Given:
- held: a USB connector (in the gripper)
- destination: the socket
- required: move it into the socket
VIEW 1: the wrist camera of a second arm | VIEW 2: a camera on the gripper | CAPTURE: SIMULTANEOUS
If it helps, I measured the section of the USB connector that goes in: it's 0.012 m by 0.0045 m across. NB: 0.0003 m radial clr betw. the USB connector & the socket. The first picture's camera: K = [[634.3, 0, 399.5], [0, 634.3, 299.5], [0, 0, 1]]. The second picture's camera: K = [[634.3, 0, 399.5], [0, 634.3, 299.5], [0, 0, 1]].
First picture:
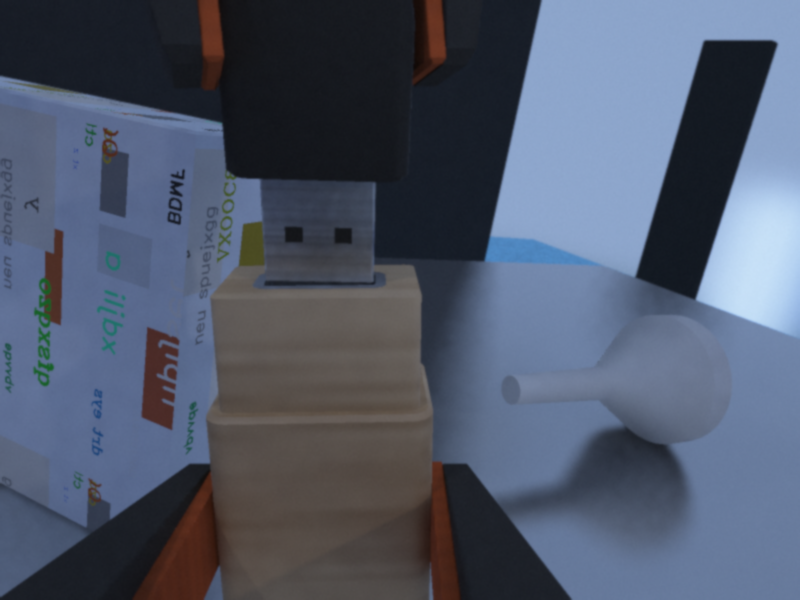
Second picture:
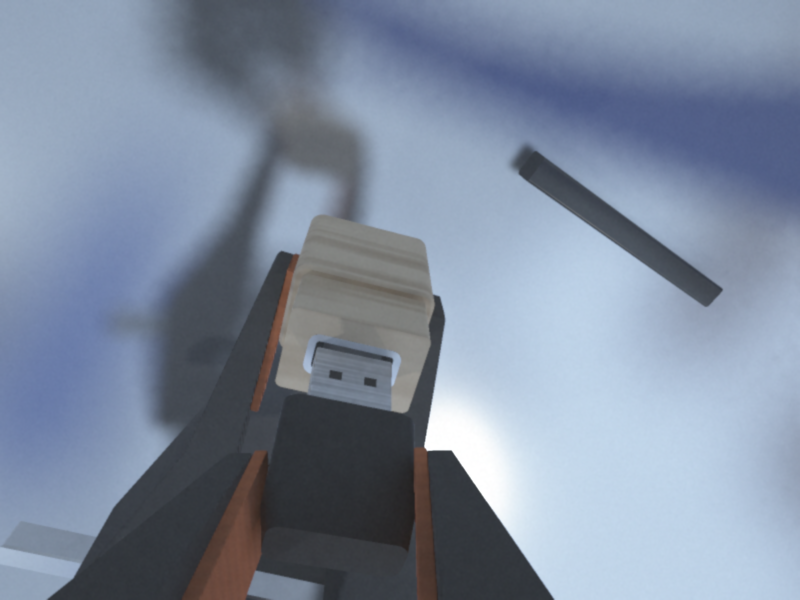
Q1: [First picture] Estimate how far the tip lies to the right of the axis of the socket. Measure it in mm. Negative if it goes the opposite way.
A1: 0.0
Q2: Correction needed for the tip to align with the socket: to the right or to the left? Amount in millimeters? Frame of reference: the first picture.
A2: 0.0 mm
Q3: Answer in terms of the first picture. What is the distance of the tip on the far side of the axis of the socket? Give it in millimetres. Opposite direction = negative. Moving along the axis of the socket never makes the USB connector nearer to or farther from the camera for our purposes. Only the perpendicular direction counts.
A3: 0.0
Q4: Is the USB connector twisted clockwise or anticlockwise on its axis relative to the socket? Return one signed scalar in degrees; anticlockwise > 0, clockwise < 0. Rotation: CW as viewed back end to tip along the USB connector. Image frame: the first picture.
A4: 0
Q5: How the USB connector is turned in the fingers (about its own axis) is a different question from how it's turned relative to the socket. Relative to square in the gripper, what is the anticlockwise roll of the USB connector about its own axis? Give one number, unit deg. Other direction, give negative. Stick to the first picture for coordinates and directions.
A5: -17
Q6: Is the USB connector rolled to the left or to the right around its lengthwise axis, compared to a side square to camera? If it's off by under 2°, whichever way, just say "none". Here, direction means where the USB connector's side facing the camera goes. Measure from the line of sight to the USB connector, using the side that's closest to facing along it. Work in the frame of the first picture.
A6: Left
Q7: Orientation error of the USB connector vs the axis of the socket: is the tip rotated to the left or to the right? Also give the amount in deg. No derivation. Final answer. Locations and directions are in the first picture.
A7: 1° left
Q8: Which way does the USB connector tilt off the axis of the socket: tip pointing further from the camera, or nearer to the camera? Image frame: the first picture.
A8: Further
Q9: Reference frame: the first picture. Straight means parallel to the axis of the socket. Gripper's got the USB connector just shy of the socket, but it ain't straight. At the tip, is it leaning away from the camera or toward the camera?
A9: Away
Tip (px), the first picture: (321, 275)
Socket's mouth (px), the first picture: (321, 280)
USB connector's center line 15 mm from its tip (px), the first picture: (318, 143)
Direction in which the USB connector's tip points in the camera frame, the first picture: [-0.04, 0.90, 0.44]
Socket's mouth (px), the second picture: (352, 362)
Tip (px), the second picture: (352, 364)
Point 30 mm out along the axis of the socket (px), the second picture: (339, 497)
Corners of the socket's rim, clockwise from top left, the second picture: (316, 340), (394, 358), (386, 383), (310, 367)
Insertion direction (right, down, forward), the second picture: [-0.02, -0.43, 0.90]
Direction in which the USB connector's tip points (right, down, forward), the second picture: [0.00, -0.58, 0.82]
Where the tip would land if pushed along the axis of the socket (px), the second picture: (352, 362)
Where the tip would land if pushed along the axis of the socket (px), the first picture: (321, 280)
